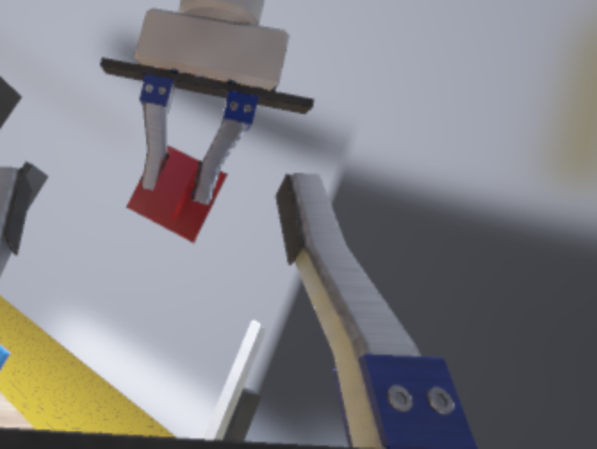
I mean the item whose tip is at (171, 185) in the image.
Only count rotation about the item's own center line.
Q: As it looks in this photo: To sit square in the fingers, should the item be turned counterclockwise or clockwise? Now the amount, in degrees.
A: counterclockwise, 13°
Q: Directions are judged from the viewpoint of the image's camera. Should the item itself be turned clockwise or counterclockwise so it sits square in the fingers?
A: counterclockwise
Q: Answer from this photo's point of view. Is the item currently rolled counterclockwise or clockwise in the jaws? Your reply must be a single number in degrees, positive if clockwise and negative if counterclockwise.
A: 13
